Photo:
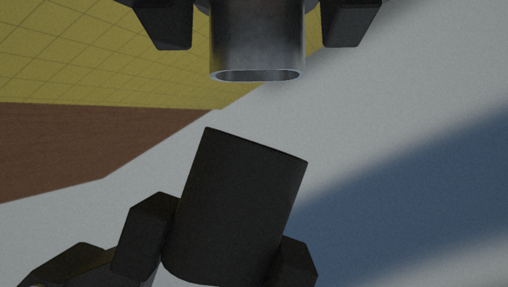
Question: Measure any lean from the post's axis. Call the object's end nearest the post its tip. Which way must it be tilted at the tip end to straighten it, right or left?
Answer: left

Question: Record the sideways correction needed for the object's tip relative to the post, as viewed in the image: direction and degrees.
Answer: Left, 20°

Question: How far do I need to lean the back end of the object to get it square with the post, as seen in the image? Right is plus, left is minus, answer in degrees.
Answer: 20°

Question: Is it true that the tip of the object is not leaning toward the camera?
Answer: No

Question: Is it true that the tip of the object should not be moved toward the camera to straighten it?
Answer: Yes

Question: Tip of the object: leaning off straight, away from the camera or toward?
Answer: Toward
